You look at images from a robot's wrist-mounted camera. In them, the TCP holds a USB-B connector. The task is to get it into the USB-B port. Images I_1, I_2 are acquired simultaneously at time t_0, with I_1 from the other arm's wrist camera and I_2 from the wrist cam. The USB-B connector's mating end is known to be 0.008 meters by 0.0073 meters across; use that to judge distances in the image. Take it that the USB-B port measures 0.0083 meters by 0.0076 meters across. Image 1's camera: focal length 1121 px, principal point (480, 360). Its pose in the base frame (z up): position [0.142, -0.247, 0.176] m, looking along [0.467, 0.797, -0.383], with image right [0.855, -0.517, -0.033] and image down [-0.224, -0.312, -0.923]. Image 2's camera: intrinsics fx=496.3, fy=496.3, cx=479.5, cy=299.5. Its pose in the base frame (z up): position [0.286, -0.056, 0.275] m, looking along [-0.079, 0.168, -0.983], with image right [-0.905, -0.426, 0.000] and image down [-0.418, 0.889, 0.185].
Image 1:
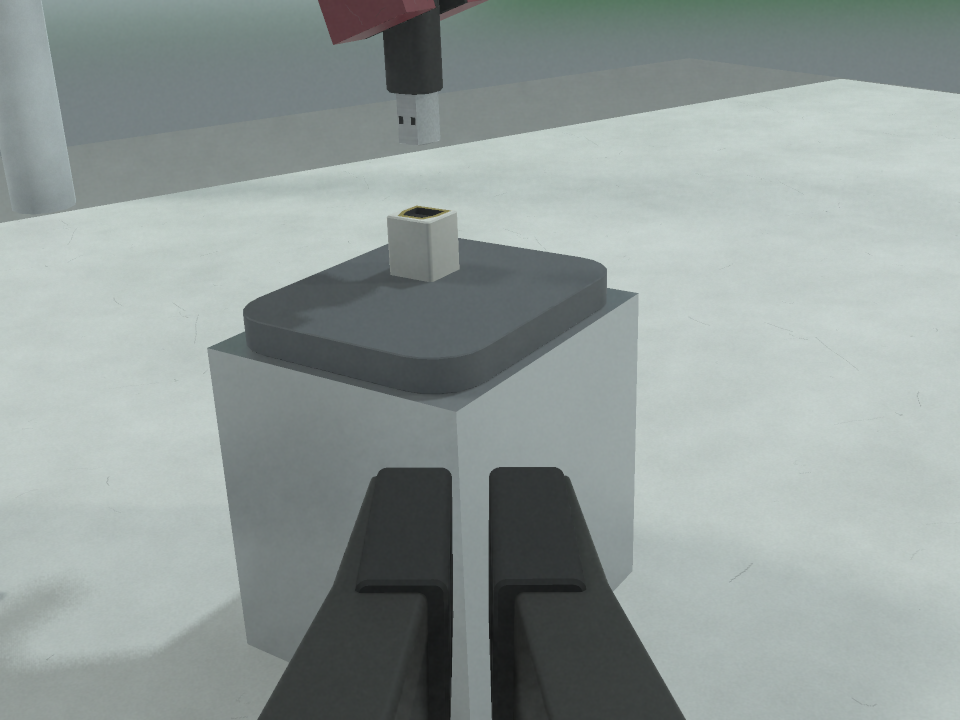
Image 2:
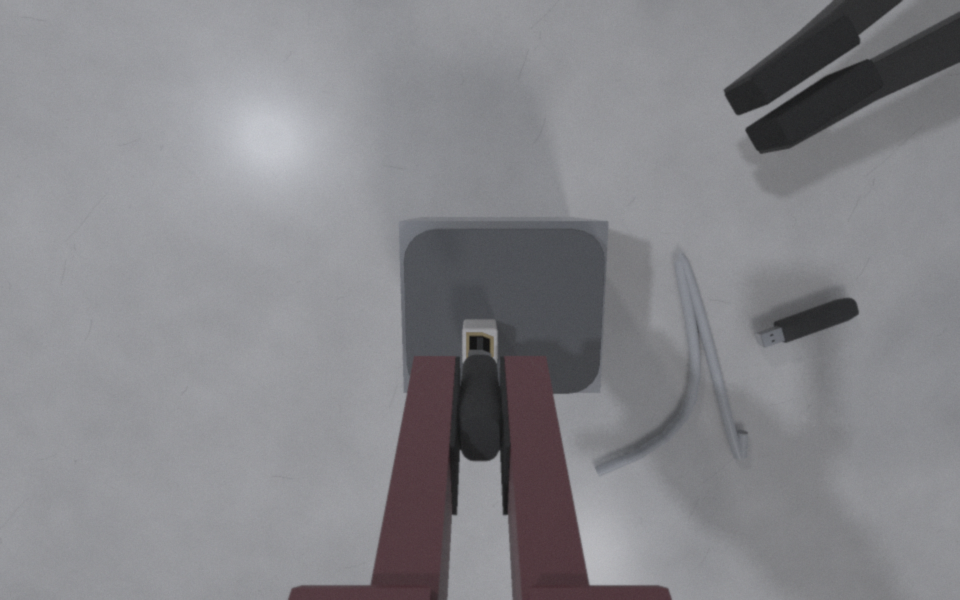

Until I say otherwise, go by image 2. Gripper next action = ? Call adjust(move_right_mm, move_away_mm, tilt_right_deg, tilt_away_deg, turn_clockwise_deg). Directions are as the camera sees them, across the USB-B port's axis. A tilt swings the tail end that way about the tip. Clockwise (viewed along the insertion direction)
adjust(0.0, 0.0, 0, 0, 0)
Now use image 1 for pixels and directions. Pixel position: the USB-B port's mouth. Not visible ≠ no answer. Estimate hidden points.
(421, 212)
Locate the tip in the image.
(417, 142)
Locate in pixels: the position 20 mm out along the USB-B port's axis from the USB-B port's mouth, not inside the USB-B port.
(417, 130)
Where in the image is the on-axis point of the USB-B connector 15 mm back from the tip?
(414, 77)
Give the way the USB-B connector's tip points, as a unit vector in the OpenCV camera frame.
[0.04, 0.92, 0.38]
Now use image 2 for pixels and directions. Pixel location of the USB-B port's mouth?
(479, 346)
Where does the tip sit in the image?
(479, 361)
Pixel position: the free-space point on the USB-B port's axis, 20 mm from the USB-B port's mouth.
(479, 364)
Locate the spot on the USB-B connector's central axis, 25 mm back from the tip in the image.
(479, 390)
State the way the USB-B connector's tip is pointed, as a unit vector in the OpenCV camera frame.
[0.00, -0.19, 0.98]
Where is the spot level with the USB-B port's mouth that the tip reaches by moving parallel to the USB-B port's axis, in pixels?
(479, 346)
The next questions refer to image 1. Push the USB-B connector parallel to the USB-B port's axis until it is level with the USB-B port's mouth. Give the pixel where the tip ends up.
(421, 212)
